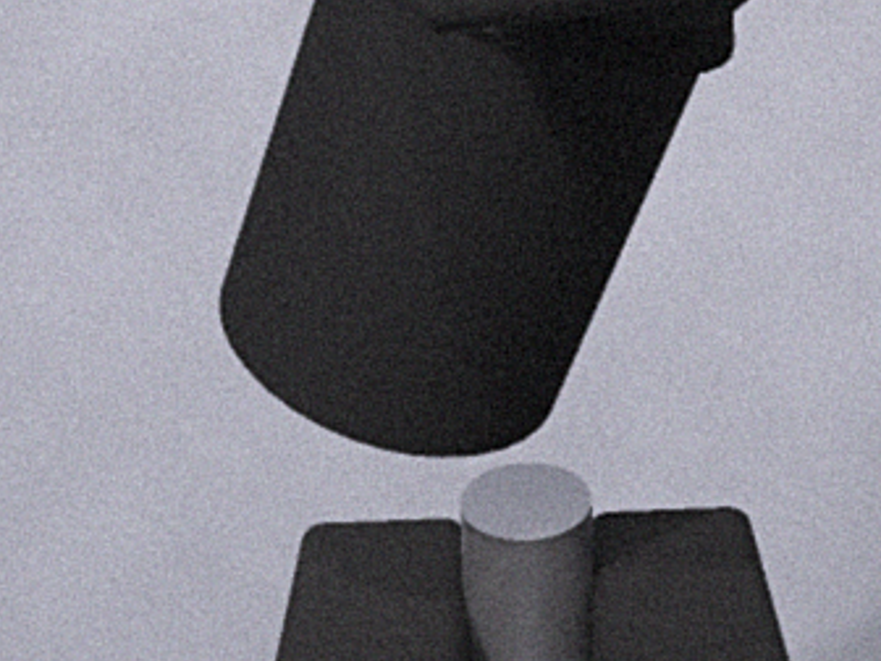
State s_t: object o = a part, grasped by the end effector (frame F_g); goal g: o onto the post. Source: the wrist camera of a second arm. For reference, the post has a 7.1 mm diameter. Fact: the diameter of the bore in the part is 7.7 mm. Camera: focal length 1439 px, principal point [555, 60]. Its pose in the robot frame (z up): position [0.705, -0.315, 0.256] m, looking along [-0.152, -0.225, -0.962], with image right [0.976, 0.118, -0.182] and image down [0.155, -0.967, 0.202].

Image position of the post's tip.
[525, 499]
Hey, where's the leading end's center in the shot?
[390, 340]
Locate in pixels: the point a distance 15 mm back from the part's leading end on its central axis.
[490, 79]
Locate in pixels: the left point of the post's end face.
[459, 504]
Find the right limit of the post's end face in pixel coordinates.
[591, 495]
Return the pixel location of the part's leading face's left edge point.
[218, 297]
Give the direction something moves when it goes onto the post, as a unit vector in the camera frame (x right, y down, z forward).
[0.02, 0.96, 0.29]
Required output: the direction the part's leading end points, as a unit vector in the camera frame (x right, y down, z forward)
[-0.35, 0.87, 0.36]
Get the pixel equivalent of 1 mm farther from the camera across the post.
10.9
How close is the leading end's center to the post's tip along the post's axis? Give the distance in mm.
11.2 mm
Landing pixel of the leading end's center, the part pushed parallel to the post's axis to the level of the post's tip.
[402, 535]
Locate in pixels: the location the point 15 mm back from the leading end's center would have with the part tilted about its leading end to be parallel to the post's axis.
[373, 50]
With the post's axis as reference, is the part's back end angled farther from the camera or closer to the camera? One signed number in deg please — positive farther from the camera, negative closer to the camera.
-7
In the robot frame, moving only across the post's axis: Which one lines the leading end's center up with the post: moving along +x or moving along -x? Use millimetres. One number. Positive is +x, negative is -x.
5.6
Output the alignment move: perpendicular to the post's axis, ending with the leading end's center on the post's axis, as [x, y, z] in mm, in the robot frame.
[5.6, 1.1, -4.0]
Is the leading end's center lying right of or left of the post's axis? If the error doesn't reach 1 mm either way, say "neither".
left
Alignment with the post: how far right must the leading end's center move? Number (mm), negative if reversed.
6.6
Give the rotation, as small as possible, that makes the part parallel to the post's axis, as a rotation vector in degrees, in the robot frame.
[-1, -2, 22]
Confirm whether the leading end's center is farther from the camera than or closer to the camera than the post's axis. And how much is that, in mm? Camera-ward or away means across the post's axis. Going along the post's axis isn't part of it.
closer, 2.4 mm
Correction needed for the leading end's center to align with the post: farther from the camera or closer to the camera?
farther
